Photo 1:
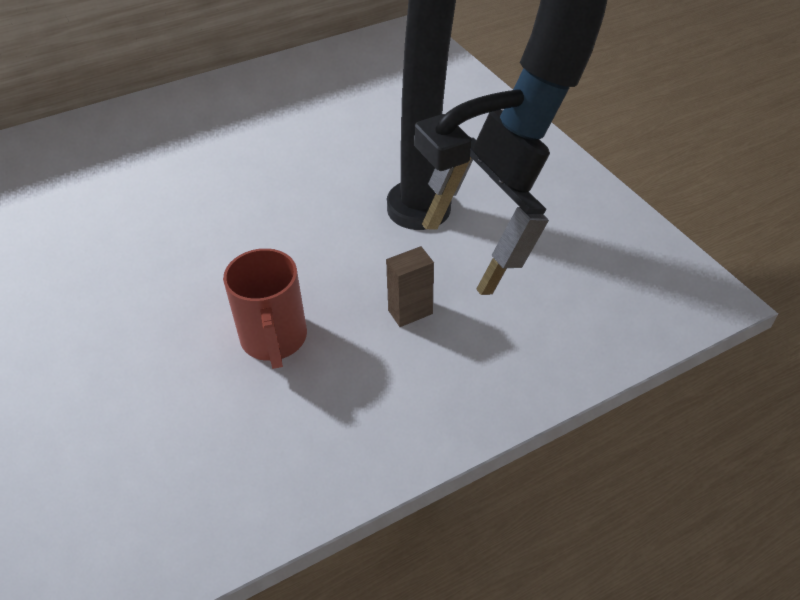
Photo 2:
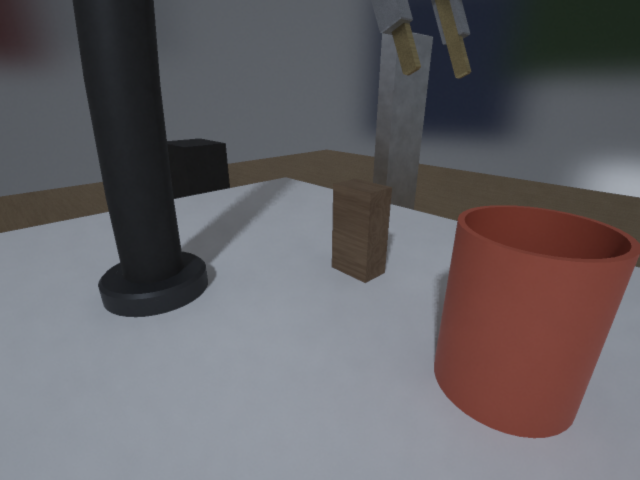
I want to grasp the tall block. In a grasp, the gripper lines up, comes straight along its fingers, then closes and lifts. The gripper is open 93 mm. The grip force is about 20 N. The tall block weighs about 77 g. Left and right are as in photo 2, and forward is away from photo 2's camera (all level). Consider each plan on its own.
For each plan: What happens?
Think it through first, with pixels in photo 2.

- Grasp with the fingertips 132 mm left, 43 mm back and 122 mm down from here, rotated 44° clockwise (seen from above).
Open fingertips: (264, 202) and (355, 203)
Their height above the table: 65 mm
Way in: a finger hits the tall block at (355, 181).
Answer: A finger hits the tall block on the way in.

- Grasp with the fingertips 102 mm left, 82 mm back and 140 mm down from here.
Open fingertips: (302, 246) and (370, 221)
Their height above the table: 48 mm
Way in: clear.
The fingers overlap it by 46 mm from their tips.
Width at the pads: 43 mm
Once gripped, the pads press on it head-on.
Weight: about 77 g
Center of mass: (359, 229)
The pads can hold that.
Answer: It's held firmly, and lifts cleanly.

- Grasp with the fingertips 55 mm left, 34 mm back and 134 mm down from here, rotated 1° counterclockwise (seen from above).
Open fingertips: (353, 221) and (406, 202)
Their height above the table: 53 mm
Way in: a finger hits the tall block at (336, 183).
Answer: A finger hits the tall block on the way in.

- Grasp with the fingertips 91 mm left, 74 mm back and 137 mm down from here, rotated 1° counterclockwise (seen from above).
Open fingertips: (316, 239) and (380, 215)
Their height above the table: 51 mm
Way in: clear.
The fingers overlap it by 44 mm from their tips.
Width at the pads: 35 mm
Once gripped, the pads press on it head-on.
Weight: about 77 g
Center of mass: (359, 229)
The pads can hold that.
Answer: It's held firmly, and lifts cleanly.

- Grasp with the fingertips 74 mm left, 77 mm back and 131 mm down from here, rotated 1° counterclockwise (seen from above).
Open fingertips: (336, 234) and (398, 211)
Their height above the table: 56 mm
Way in: clear.
The fingers overlap it by 40 mm from their tips.
Width at the pads: 31 mm
Once gripped, the pads press on it head-on.
Weight: about 77 g
Center of mass: (359, 229)
The pads can hold that.
Answer: It's held firmly, and lifts cleanly.

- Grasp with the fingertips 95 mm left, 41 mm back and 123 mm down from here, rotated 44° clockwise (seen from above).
Open fingertips: (300, 202) and (389, 203)
Their height above the table: 65 mm
Way in: clear.
The fingers overlap it by 17 mm from their tips.
They meet a corner or a slope.
That's too steep for friction to hold.
Answer: It slips out as the fingers close.
